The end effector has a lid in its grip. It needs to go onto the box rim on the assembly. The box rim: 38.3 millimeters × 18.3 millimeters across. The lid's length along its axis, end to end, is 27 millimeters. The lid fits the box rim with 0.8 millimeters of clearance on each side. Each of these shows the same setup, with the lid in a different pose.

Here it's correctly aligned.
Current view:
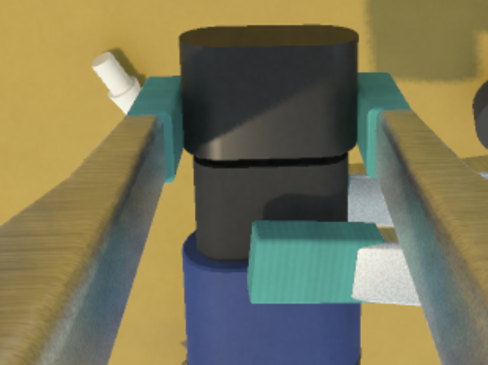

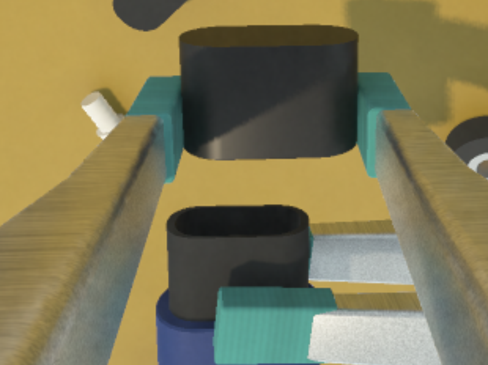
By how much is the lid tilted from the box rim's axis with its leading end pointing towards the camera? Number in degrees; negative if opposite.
0
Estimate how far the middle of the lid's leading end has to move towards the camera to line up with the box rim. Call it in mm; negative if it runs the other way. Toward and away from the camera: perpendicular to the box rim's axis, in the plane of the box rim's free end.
-11
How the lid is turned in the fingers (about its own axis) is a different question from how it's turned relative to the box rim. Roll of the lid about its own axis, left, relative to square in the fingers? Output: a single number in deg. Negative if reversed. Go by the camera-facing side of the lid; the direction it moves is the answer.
0
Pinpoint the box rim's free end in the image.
[238, 220]

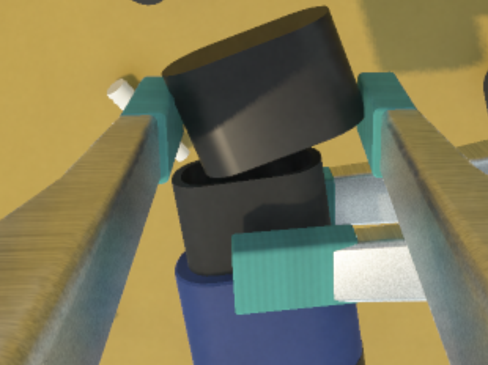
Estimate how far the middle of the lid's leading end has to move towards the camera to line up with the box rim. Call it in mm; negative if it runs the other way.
-5
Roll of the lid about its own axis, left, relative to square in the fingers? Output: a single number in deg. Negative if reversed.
0
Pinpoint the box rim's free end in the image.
[246, 166]

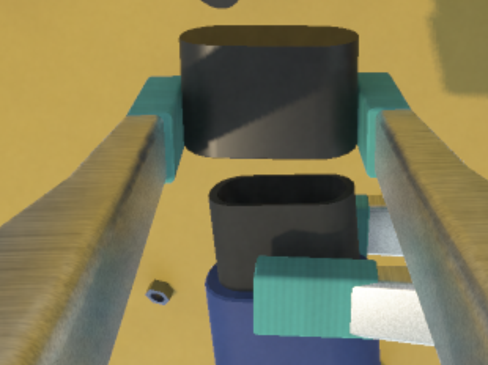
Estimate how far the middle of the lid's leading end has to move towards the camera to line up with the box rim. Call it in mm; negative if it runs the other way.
-6
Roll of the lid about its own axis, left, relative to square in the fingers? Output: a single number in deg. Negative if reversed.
6
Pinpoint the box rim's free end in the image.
[281, 189]

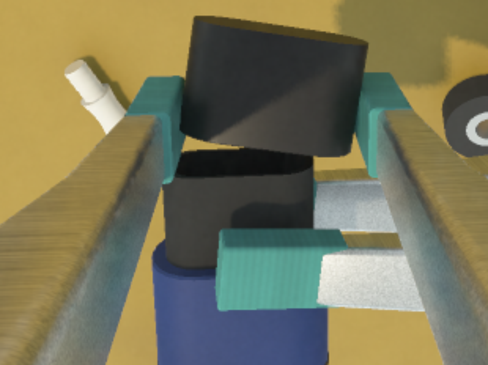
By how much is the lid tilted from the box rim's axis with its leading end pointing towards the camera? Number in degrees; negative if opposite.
6
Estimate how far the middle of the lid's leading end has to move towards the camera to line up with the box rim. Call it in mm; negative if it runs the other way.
-5
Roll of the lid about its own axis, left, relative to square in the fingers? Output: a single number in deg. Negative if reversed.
-1
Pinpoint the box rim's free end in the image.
[238, 161]

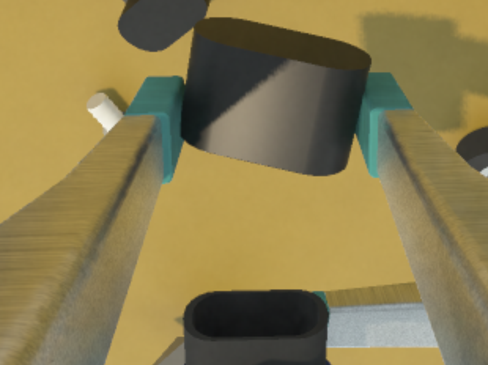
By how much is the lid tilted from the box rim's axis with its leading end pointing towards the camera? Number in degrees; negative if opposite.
3
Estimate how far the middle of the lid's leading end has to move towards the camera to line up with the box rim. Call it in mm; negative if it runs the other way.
5
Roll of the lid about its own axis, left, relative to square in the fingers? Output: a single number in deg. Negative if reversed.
10
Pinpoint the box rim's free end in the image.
[256, 313]

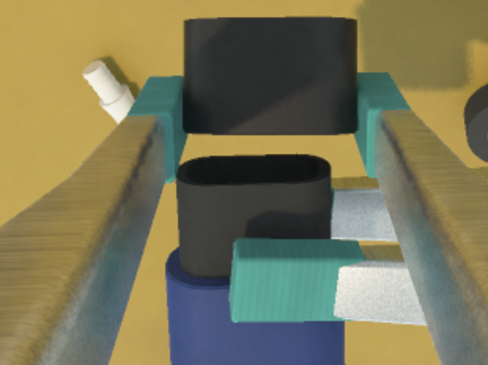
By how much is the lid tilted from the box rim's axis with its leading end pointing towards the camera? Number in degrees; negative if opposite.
17
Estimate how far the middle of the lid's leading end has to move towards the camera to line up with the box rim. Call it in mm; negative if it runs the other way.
-1
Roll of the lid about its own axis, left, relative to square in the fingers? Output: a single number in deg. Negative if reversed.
10
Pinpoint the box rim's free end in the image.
[254, 169]

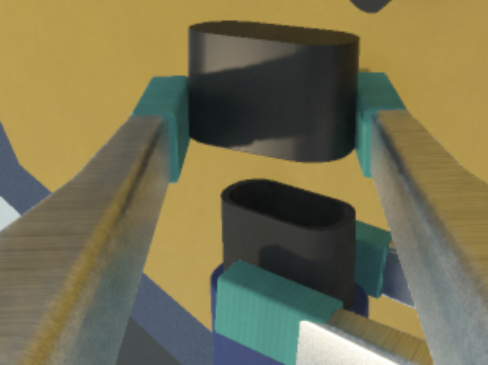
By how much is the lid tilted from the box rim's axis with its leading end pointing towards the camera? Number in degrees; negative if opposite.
3
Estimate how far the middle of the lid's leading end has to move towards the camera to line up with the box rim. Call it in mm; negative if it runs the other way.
-6
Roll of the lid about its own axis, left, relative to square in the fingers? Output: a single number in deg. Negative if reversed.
28
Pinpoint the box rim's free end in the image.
[286, 202]
